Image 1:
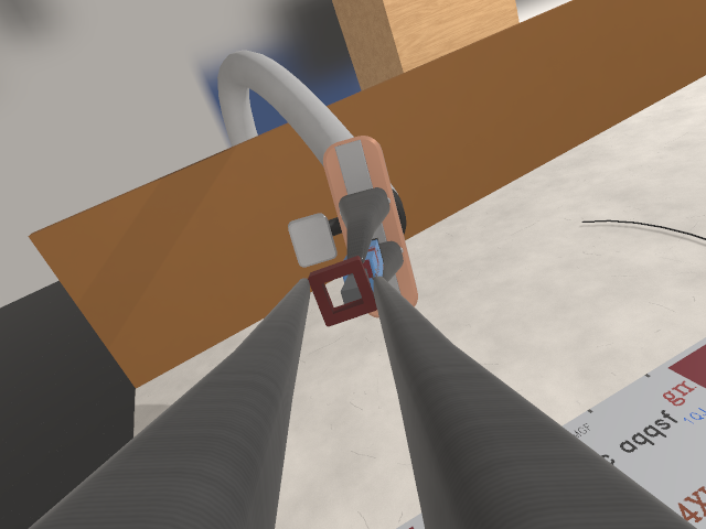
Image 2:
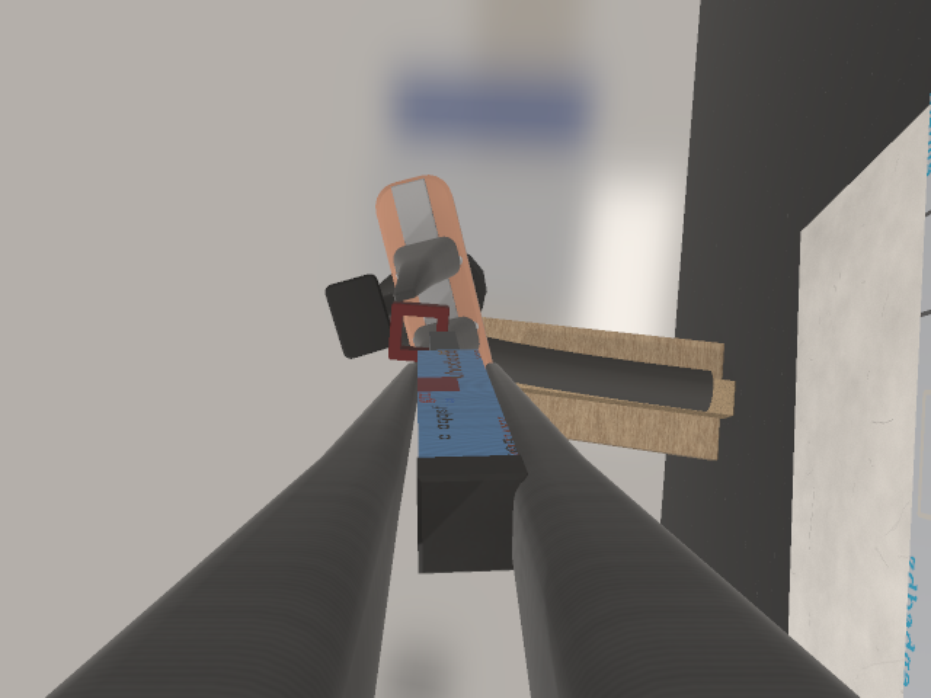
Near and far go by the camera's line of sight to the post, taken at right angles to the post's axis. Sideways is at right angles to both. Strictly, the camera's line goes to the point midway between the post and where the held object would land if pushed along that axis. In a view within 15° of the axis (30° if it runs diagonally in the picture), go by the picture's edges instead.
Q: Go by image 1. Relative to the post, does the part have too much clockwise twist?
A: No.

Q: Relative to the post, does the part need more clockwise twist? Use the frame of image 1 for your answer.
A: Yes.

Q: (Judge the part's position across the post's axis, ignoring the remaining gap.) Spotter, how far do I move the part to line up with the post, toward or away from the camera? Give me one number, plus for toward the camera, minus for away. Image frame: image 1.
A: -5.0 mm

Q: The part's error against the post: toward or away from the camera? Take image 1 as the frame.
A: Toward

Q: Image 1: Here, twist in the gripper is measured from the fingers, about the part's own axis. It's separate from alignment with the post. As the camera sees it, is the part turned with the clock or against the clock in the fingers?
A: against

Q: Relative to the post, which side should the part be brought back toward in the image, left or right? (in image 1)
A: Right

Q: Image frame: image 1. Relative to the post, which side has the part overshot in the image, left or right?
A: Left

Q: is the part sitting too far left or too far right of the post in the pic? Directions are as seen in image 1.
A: too far left
